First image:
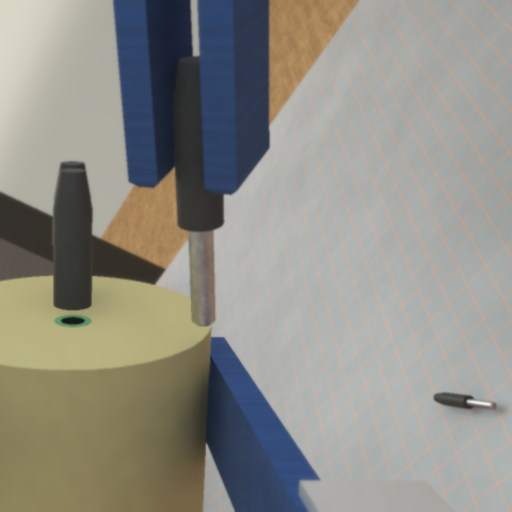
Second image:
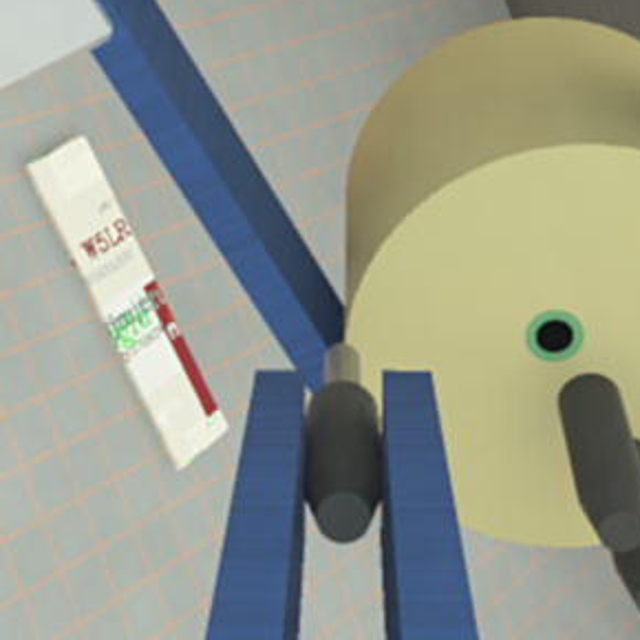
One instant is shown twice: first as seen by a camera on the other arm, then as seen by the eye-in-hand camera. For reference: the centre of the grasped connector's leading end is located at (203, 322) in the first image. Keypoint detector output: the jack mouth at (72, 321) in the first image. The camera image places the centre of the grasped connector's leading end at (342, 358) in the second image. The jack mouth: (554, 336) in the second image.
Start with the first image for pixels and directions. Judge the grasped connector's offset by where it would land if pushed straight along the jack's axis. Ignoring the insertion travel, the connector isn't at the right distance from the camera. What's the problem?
It's too close to the camera.

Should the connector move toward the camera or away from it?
away

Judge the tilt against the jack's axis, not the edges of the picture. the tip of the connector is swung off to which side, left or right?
right

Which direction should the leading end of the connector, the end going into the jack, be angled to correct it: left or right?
left

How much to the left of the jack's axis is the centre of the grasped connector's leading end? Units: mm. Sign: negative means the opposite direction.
-22.5

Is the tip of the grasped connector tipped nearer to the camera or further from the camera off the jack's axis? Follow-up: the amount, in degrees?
10° further

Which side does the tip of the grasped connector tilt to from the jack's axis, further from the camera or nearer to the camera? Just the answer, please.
Further

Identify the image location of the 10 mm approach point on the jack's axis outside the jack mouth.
(72, 267)

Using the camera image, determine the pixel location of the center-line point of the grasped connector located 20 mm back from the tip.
(200, 211)

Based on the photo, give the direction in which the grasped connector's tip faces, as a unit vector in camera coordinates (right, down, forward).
[0.09, 0.91, 0.41]

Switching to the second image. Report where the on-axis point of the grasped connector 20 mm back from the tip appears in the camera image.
(342, 421)

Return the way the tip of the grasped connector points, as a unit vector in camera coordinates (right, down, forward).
[0.01, -0.22, 0.97]

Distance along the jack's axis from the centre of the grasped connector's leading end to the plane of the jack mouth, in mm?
3.3 mm

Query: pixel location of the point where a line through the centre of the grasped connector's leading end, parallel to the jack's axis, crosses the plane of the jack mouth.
(342, 344)

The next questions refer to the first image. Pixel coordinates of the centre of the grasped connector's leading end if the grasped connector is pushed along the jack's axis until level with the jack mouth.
(202, 340)
